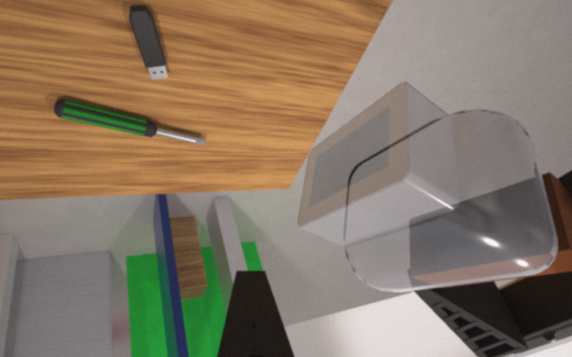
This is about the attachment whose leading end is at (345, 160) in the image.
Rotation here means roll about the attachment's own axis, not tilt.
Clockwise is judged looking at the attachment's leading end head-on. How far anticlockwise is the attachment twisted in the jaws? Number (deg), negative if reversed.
-19
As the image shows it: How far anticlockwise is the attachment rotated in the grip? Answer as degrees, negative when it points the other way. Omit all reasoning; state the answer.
-19
